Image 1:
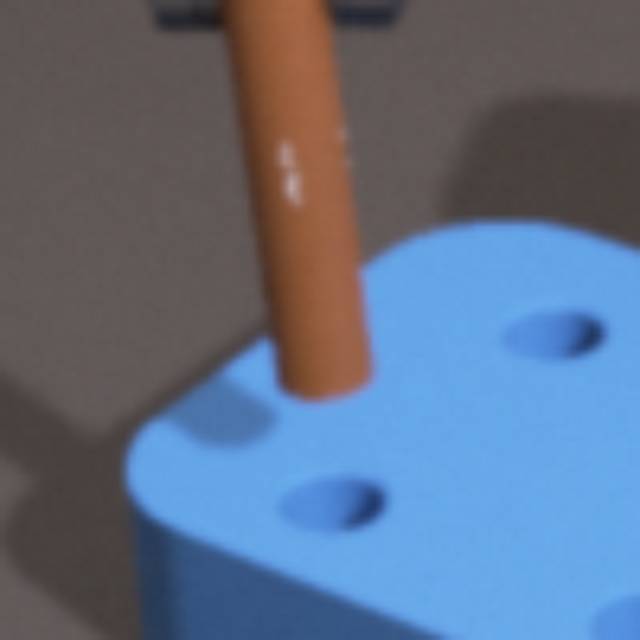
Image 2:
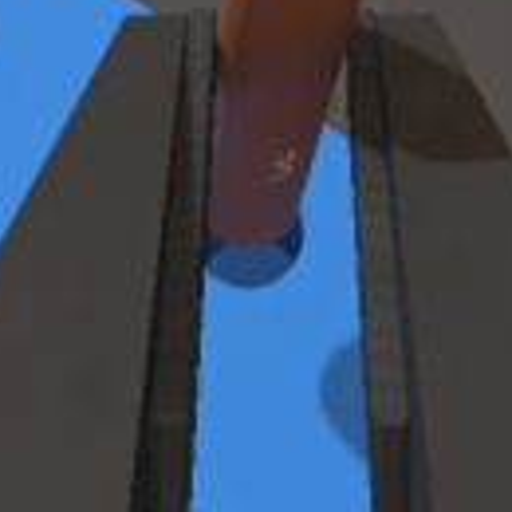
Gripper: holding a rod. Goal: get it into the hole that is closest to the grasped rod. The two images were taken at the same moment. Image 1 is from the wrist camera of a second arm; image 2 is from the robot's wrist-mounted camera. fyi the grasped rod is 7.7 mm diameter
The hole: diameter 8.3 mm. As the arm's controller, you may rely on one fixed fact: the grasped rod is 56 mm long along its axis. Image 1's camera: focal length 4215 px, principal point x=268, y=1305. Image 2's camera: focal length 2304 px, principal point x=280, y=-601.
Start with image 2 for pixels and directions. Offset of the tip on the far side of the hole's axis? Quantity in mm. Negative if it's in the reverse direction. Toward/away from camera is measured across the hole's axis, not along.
-0.8
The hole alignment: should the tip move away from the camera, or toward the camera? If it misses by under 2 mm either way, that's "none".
none
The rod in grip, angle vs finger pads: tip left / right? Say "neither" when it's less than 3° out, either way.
left
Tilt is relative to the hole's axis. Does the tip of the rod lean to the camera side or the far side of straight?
It leans to the far side, by 3°.
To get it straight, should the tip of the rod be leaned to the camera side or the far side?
Lean it 3° to the camera side.
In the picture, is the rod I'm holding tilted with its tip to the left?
Yes
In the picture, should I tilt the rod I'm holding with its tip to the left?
No
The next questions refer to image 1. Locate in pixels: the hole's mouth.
x=332, y=500
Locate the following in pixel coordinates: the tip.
x=325, y=377
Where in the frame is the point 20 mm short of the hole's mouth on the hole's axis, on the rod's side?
x=319, y=273
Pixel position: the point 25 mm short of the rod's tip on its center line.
x=283, y=70
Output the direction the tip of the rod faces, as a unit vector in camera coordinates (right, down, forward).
[0.13, 0.76, 0.64]
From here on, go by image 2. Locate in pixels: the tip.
x=247, y=192
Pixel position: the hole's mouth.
x=248, y=230
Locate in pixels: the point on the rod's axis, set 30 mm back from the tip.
x=280, y=48
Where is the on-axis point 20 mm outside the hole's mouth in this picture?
x=245, y=132
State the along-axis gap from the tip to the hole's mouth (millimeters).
10.5 mm
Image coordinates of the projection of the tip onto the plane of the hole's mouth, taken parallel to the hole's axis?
x=249, y=241
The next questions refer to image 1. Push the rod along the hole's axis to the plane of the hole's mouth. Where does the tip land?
x=332, y=494
